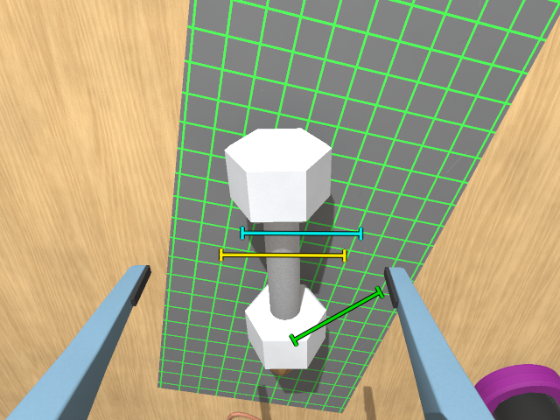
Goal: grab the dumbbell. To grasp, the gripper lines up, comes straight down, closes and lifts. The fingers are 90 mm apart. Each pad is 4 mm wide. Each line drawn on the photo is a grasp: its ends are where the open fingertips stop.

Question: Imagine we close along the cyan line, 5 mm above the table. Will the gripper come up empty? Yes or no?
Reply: No
